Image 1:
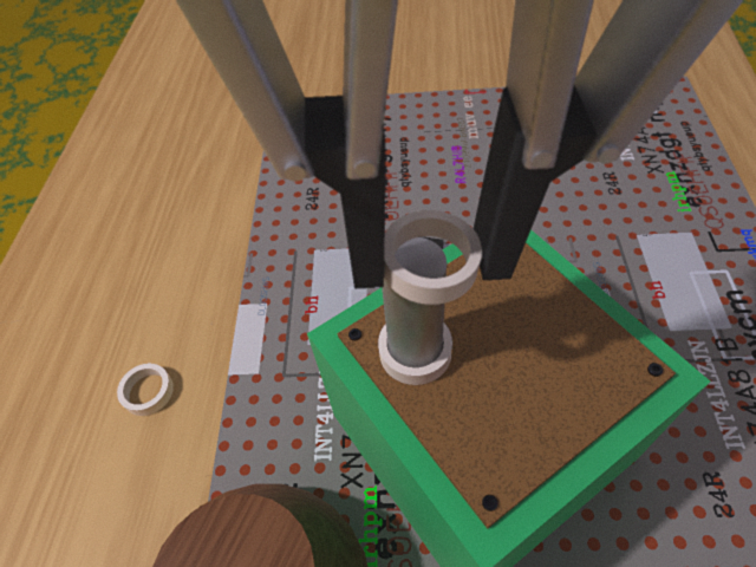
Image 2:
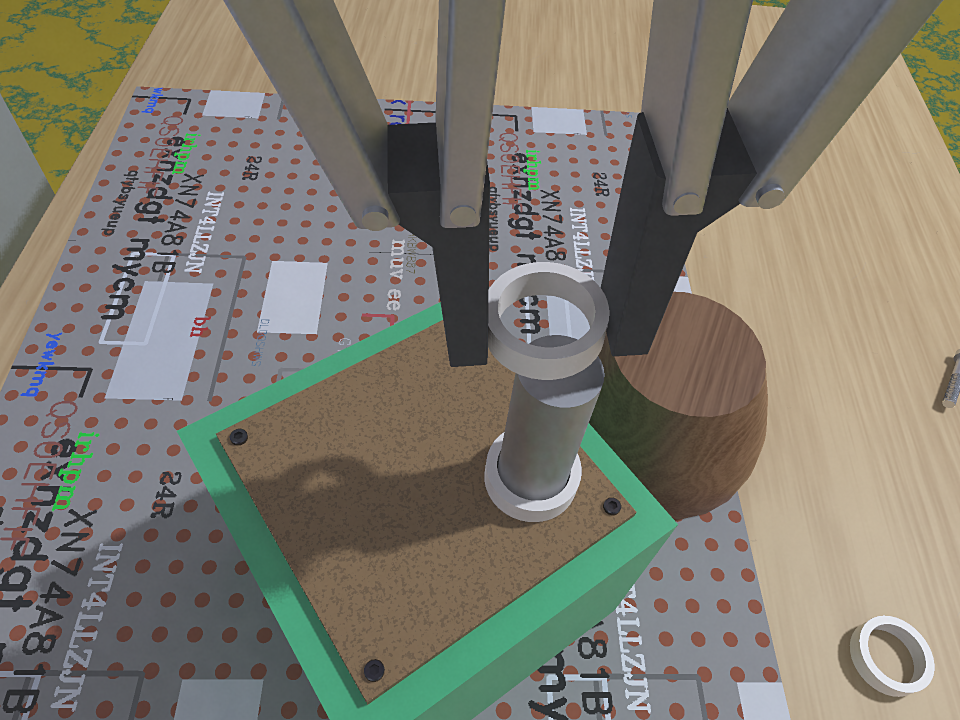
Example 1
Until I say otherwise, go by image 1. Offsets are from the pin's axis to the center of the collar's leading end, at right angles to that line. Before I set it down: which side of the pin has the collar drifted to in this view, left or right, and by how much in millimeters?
Right, 5.1 millimeters
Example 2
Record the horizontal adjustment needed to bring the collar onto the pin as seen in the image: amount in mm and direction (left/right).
5.1 mm left
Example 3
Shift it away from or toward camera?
Away
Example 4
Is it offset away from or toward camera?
Toward
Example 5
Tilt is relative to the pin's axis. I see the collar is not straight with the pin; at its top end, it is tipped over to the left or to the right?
It is tipped to the right.
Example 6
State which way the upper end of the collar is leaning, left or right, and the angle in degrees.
Right, 4 degrees
